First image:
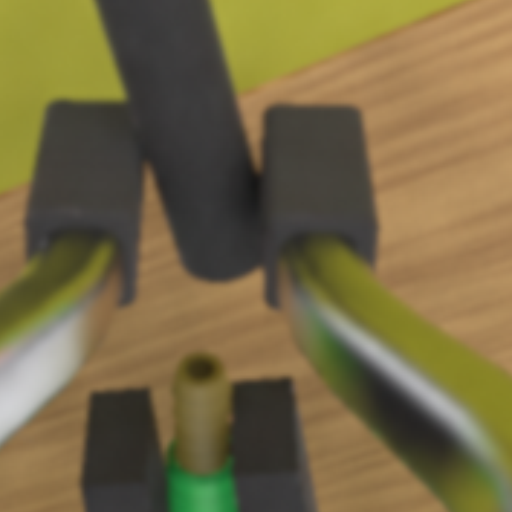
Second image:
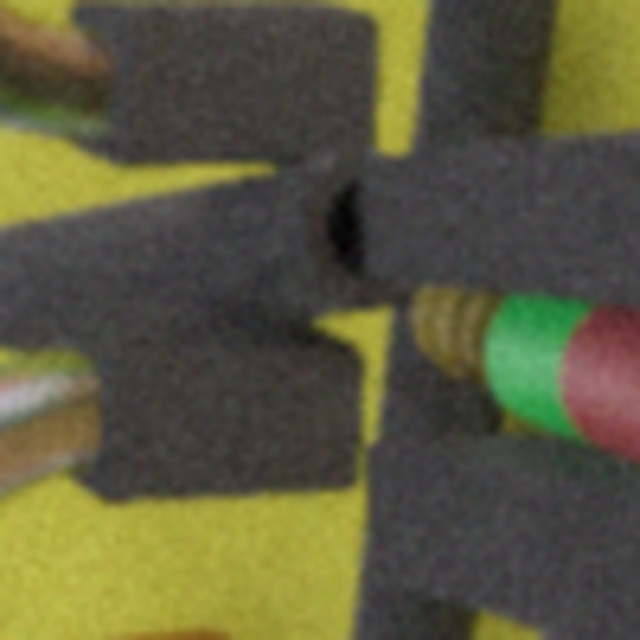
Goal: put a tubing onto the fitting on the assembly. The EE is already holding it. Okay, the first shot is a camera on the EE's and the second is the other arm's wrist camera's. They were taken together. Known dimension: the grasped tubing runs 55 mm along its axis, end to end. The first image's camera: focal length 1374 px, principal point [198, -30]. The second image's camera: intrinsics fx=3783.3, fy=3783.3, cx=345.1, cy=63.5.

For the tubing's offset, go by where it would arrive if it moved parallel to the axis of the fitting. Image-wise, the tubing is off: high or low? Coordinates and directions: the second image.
High
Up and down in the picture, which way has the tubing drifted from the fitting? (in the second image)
Up
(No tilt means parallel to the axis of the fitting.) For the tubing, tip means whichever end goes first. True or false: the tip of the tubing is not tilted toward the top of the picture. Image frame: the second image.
False
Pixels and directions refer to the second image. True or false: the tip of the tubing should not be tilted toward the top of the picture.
True
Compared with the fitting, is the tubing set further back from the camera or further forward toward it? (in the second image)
Further back
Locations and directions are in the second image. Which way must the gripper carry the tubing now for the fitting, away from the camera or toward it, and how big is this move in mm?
Toward the camera, 0.7 mm.
